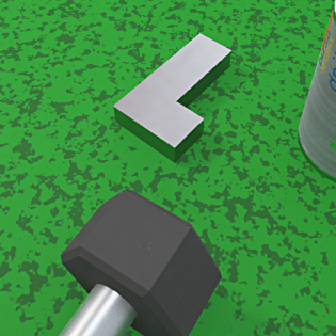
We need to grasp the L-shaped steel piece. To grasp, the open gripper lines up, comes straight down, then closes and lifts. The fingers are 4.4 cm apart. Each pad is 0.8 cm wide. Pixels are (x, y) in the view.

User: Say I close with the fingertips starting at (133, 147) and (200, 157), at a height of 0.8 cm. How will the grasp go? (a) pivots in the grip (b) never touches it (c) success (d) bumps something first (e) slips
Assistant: e
